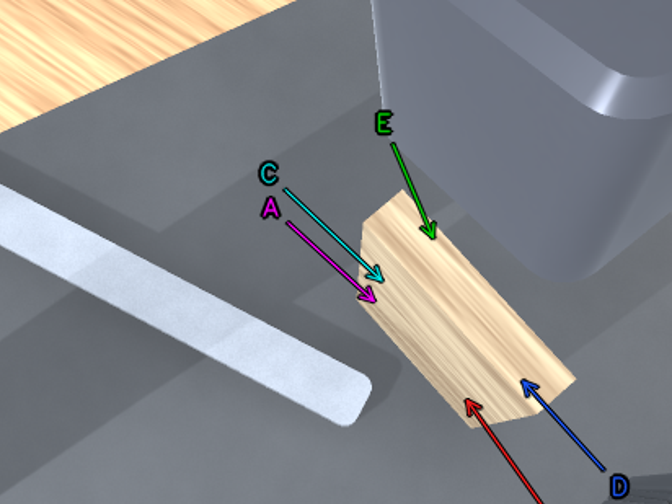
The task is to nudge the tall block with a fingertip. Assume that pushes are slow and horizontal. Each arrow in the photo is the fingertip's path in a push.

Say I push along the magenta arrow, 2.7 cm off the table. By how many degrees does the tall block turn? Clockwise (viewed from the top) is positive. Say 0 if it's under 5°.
0
